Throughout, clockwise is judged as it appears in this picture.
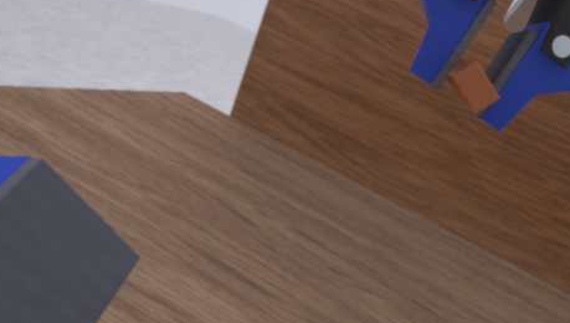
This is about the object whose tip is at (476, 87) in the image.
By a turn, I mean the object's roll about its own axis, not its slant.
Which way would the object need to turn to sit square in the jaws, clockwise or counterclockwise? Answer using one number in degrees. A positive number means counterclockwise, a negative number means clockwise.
23
